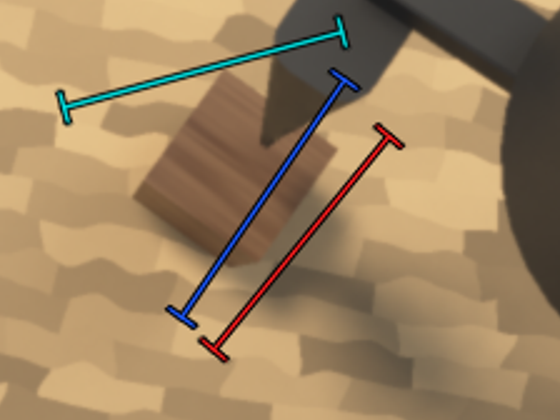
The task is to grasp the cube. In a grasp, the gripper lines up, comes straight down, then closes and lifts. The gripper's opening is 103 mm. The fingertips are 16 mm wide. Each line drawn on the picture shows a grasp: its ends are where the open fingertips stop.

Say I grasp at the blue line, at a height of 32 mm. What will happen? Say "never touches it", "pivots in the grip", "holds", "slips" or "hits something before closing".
holds
